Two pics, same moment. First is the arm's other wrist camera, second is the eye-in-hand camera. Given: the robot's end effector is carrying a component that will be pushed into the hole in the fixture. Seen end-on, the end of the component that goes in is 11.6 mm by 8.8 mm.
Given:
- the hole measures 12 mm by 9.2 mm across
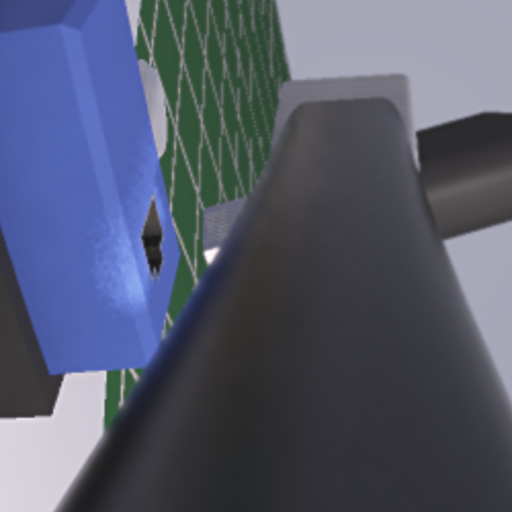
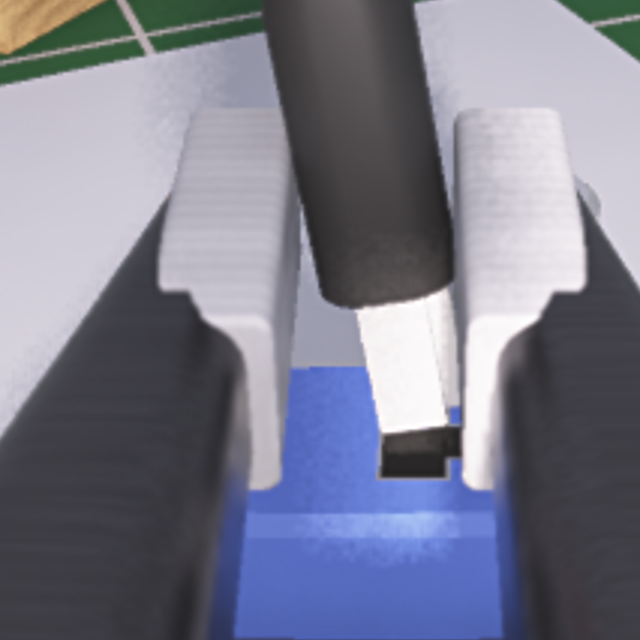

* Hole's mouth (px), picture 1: (152, 235)
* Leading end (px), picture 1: (209, 248)
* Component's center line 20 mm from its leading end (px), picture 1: (343, 210)
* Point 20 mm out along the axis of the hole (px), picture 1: (285, 222)
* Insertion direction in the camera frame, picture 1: [-0.99, 0.10, 0.03]
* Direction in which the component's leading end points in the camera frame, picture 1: [-0.96, 0.28, 0.00]
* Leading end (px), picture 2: (414, 401)
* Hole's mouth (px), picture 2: (414, 442)
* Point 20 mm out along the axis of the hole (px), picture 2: (408, 289)
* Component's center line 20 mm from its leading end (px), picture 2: (381, 226)
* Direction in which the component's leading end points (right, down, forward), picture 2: [0.17, 0.91, 0.39]
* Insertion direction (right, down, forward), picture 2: [0.04, 0.87, 0.50]
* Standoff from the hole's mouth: 9.1 mm
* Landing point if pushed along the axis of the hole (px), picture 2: (417, 469)
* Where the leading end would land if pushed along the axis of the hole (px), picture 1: (148, 254)
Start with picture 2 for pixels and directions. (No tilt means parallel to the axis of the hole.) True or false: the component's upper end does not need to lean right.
false
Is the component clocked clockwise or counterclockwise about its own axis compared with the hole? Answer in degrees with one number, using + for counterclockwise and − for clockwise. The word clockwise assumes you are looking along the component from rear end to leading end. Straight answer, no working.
1.9
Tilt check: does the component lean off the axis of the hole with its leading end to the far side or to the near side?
Near side
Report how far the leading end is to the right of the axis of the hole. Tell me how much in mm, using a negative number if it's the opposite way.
0.2
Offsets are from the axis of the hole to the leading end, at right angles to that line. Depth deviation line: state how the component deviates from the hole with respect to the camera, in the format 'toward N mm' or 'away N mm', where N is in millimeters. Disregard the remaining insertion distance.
toward 4.6 mm
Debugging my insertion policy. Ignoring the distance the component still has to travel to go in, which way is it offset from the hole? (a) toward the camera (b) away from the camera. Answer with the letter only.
a
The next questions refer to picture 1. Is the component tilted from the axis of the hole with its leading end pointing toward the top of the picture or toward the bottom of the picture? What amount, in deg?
10.2° down
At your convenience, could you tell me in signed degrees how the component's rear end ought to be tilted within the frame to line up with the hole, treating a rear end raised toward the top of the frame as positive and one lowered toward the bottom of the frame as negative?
-10.2°
